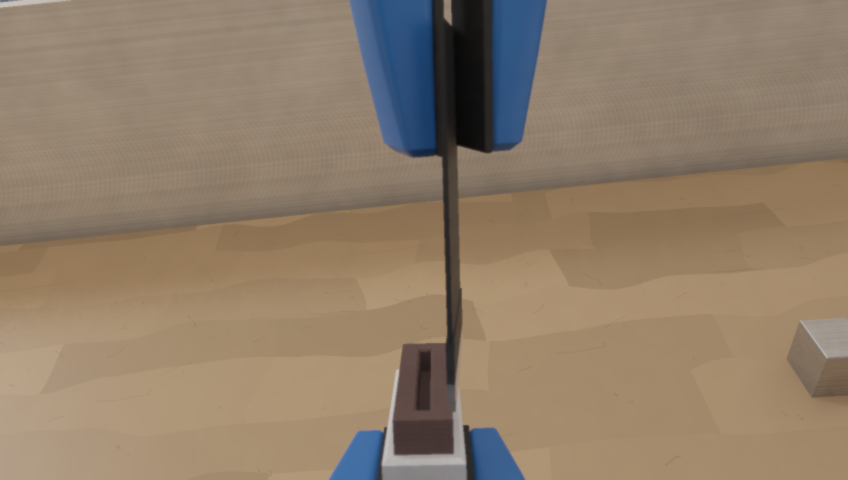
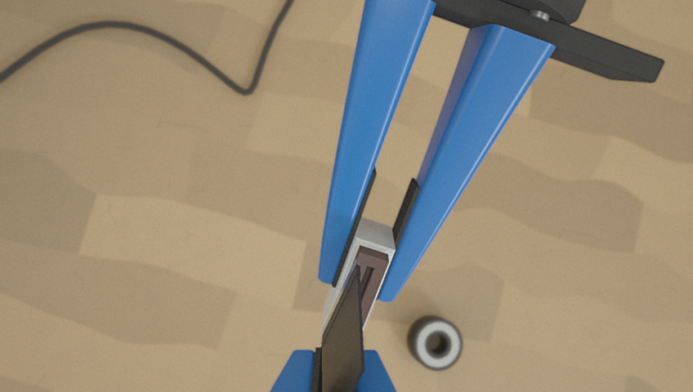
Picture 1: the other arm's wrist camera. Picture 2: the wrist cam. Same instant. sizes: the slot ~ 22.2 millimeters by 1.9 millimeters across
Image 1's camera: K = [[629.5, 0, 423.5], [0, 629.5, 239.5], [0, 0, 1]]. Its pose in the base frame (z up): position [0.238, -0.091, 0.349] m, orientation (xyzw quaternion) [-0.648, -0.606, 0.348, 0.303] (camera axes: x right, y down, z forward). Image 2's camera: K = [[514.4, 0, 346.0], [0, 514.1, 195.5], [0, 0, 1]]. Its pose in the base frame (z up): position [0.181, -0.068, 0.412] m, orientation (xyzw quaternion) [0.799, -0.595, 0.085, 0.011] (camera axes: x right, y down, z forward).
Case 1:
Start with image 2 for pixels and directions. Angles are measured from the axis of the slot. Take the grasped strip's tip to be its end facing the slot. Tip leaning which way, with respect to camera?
Away from the camera.

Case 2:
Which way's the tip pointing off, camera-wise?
Away from the camera.

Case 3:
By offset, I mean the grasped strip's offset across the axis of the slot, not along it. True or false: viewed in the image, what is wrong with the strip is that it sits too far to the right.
False

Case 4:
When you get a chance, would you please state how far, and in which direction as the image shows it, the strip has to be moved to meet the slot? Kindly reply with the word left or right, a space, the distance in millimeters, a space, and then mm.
right 4.2 mm

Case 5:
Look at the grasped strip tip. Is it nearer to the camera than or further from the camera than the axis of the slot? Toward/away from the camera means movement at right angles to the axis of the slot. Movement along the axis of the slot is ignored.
nearer

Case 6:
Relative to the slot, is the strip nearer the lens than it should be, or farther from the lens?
Nearer

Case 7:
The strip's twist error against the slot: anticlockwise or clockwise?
The twist error is clockwise.

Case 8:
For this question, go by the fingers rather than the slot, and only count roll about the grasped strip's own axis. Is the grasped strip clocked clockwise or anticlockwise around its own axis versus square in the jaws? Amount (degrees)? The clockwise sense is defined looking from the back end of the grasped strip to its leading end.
clockwise, 24°
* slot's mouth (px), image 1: (424, 376)
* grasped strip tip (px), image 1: (456, 374)
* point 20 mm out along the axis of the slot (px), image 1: (419, 248)
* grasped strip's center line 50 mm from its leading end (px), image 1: (447, 25)
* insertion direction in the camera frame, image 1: [0.03, 0.98, 0.20]
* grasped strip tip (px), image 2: (341, 294)
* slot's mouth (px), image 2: (356, 303)
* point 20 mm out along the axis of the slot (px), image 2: (355, 347)
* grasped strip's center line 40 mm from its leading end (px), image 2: (338, 385)
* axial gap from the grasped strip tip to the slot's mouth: 0.8 mm
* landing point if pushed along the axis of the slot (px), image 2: (341, 293)
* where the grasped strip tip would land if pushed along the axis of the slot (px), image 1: (456, 379)

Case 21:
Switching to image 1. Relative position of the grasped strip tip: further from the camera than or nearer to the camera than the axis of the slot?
nearer
